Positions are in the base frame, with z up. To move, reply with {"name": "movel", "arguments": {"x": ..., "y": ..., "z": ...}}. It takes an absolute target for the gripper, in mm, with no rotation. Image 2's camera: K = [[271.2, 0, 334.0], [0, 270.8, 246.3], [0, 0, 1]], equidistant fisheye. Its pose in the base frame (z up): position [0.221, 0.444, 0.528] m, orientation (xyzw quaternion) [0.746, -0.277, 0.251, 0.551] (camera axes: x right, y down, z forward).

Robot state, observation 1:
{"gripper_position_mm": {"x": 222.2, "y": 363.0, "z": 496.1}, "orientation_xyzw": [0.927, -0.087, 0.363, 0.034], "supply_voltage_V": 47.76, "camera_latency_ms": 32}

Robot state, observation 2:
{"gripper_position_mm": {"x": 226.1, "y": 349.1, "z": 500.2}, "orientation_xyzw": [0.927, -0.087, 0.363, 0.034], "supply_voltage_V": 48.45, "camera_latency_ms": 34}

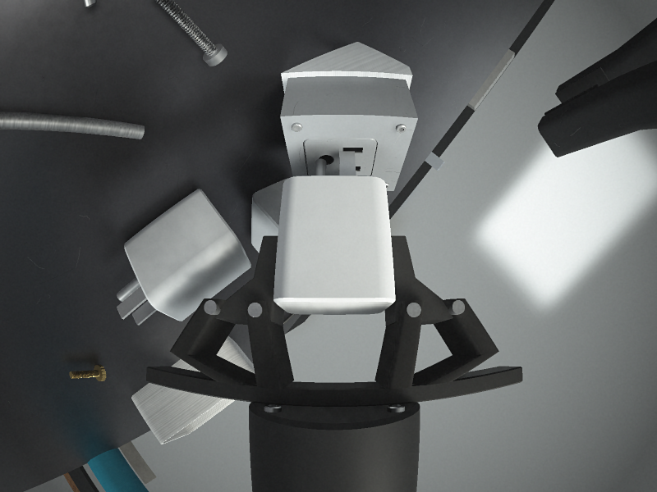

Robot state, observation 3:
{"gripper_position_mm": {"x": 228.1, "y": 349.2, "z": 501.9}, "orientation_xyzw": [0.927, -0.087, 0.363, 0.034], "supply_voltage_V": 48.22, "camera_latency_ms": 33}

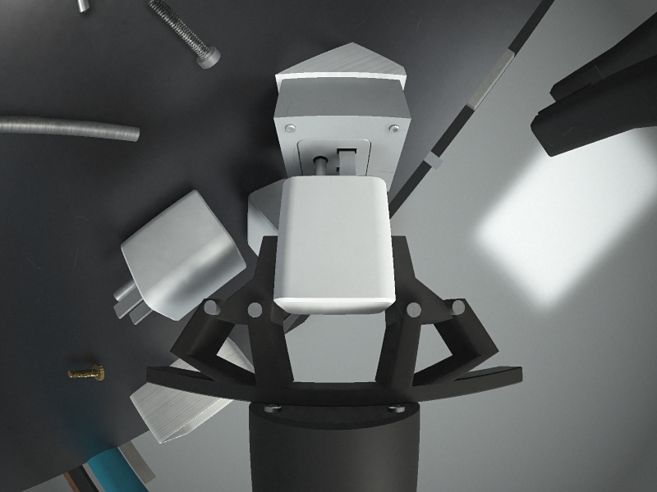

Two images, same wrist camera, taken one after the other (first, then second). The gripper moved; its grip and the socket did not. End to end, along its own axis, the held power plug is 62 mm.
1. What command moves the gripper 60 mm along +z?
{"name": "movel", "arguments": {"x": 228.1, "y": 349.2, "z": 561.9}}
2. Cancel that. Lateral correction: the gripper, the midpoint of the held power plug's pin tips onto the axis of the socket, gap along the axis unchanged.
{"name": "movel", "arguments": {"x": 228.1, "y": 349.5, "z": 501.8}}
